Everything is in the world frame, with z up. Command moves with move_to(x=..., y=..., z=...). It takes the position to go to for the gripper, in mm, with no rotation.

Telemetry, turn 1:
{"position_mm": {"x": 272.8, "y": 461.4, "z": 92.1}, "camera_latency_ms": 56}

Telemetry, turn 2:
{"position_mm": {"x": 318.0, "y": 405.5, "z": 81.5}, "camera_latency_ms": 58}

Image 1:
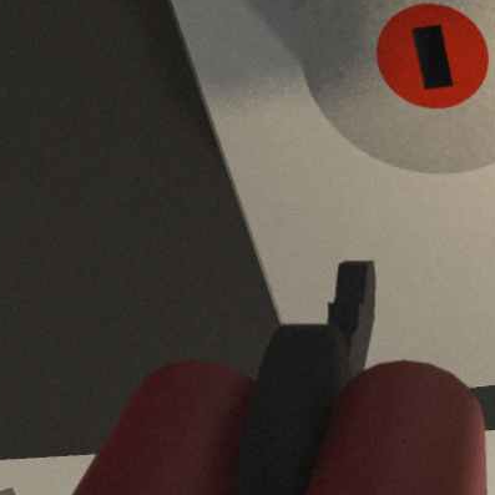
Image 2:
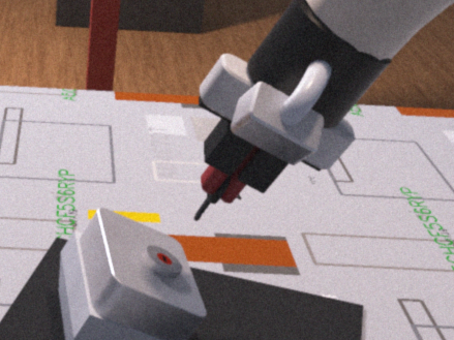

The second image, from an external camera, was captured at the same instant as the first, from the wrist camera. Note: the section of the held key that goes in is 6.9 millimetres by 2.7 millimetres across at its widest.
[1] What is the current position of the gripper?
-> {"x": 318.0, "y": 405.5, "z": 81.5}
